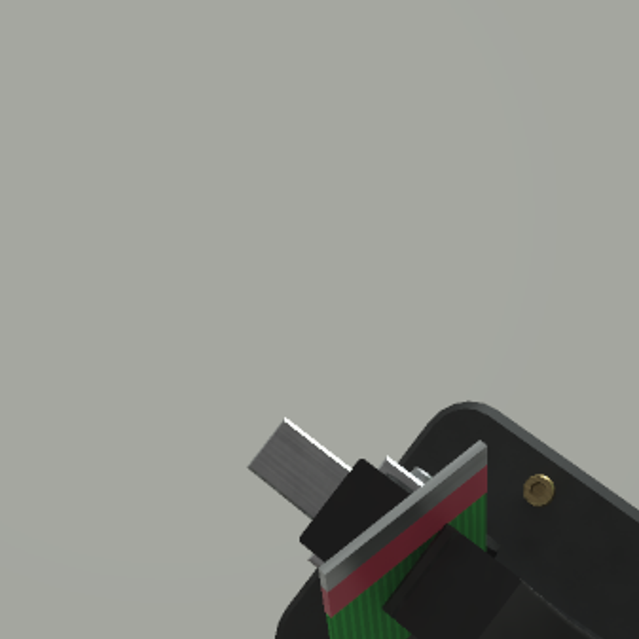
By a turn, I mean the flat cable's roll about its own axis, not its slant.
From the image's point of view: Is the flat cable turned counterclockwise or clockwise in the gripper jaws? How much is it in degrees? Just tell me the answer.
clockwise, 6°
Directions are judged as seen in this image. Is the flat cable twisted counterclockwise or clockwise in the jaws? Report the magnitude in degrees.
clockwise, 6°
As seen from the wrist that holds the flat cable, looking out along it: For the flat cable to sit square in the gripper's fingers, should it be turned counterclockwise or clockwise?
clockwise
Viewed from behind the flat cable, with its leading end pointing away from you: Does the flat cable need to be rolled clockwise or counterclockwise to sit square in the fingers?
clockwise
